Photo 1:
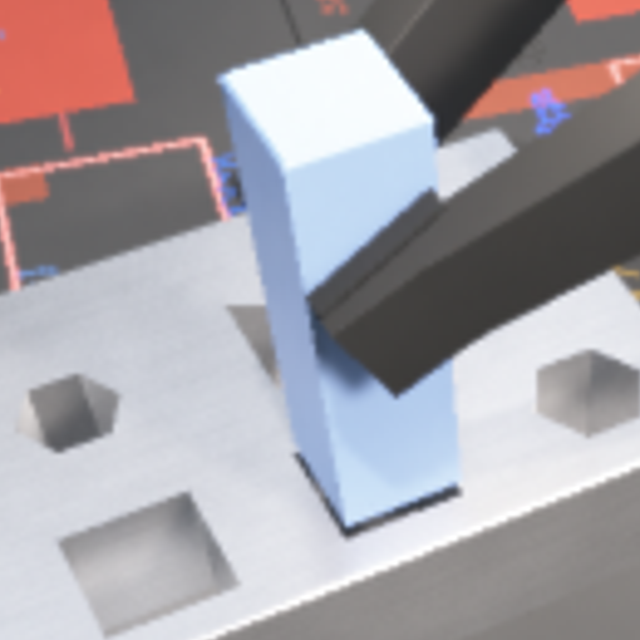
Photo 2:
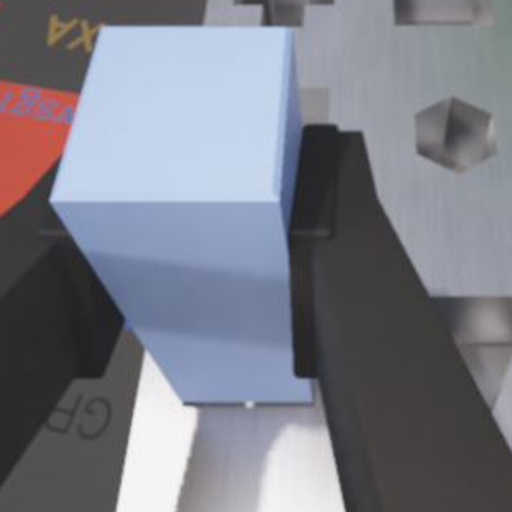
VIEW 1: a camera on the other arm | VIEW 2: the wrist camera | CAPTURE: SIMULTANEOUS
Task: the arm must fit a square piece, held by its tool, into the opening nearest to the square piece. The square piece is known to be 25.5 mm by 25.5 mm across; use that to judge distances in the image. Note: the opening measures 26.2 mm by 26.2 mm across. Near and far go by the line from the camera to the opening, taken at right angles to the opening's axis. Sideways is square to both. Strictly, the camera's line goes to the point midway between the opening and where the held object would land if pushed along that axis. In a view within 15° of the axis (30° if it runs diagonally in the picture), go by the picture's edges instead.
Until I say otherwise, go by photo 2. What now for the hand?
It's lined up and straight, so slide it straight in.
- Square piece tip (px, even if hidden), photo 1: (377, 464)
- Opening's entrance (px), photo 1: (377, 474)
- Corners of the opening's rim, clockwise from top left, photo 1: (292, 454), (407, 410), (463, 494), (345, 541)
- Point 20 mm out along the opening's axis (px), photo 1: (367, 401)
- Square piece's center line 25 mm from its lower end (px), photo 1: (364, 371)
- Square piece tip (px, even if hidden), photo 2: (252, 334)
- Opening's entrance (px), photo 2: (254, 337)
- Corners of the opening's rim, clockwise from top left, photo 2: (200, 275), (319, 275), (315, 406), (181, 406)
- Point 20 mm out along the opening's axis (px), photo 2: (243, 302)
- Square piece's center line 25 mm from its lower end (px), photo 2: (237, 287)
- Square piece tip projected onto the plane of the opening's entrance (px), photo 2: (253, 339)
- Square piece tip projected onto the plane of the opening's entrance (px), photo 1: (379, 473)
